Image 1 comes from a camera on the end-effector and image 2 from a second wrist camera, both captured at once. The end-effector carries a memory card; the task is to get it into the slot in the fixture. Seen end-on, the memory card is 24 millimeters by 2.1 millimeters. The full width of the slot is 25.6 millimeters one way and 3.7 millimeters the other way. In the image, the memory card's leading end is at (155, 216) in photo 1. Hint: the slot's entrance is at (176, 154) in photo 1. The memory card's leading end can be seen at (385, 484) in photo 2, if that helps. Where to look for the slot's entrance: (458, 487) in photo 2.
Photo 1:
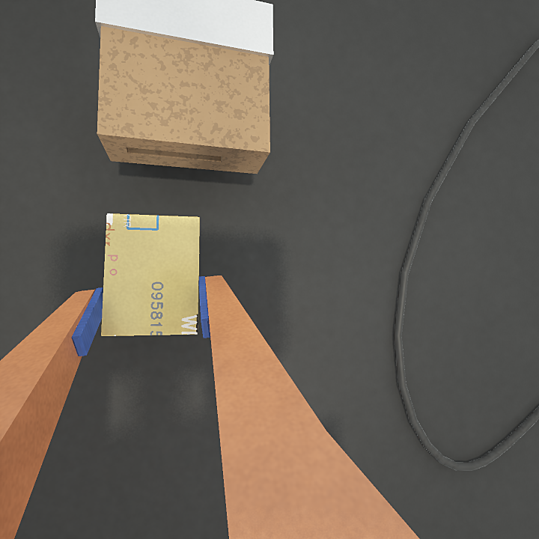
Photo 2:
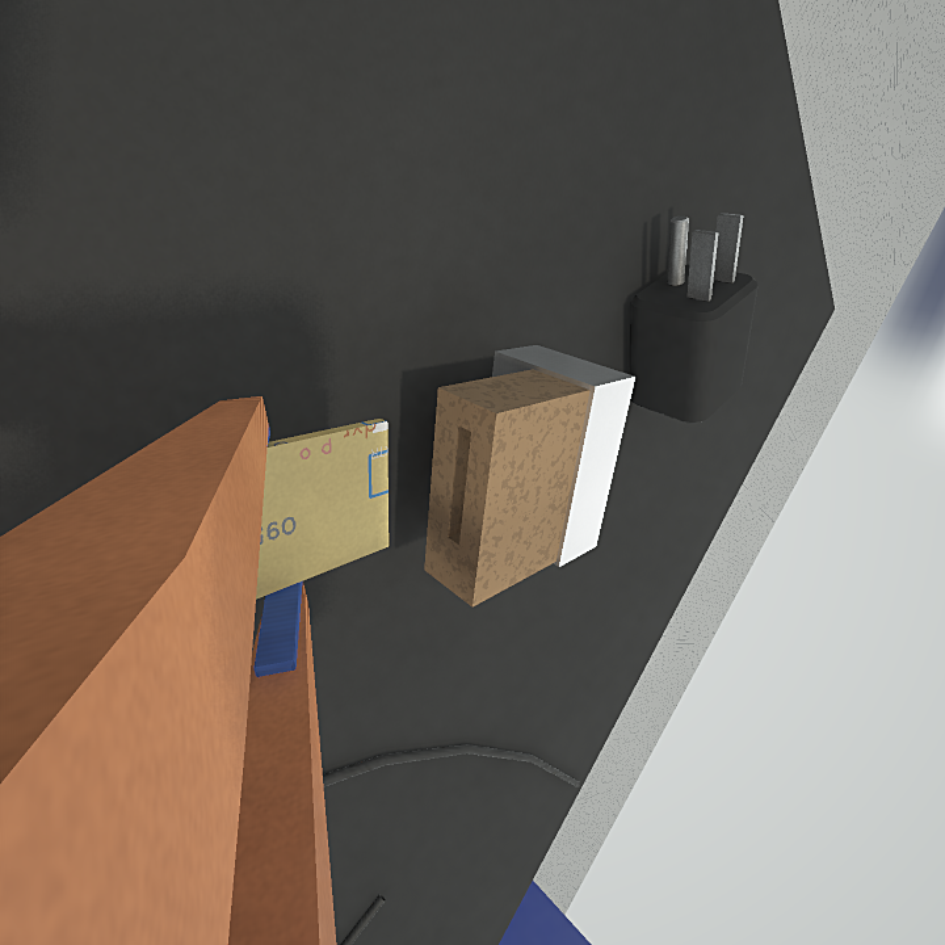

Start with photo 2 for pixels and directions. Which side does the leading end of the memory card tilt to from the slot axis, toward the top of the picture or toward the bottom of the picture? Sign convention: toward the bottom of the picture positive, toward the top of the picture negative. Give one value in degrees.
0

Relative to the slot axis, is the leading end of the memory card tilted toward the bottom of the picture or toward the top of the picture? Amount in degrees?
0°

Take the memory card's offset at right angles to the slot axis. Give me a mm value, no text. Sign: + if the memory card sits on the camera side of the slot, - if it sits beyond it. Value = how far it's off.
2.3

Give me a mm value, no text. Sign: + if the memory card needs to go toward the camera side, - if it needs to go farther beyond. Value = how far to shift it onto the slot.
-2.3

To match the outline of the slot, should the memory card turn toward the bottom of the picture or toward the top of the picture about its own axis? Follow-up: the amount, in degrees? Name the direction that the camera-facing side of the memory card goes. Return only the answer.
5° down

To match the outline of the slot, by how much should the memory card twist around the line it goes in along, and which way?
Clockwise, 5°.

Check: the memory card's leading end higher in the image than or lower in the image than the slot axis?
higher

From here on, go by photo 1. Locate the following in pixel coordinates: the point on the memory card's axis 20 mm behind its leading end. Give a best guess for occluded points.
(152, 289)

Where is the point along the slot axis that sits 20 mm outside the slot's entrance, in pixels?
(175, 225)

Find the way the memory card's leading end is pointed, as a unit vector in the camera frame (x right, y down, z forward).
[-0.01, -0.99, 0.11]

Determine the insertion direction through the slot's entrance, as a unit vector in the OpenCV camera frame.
[-0.01, -1.00, 0.09]

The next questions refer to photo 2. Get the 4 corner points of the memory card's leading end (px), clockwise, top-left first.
(380, 418), (388, 421), (389, 546), (382, 541)

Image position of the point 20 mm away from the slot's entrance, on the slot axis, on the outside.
(375, 516)

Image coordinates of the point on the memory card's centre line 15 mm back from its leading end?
(309, 508)

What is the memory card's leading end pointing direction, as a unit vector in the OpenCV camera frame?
[0.72, -0.23, 0.66]

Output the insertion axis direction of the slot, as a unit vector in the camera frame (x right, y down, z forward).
[0.73, -0.24, 0.64]

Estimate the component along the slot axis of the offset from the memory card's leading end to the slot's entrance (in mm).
17.5

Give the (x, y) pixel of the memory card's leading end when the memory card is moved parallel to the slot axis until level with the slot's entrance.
(458, 461)

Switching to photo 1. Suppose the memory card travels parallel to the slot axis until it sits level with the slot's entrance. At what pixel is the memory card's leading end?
(156, 154)

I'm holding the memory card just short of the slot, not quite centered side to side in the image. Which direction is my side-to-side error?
Leftward.
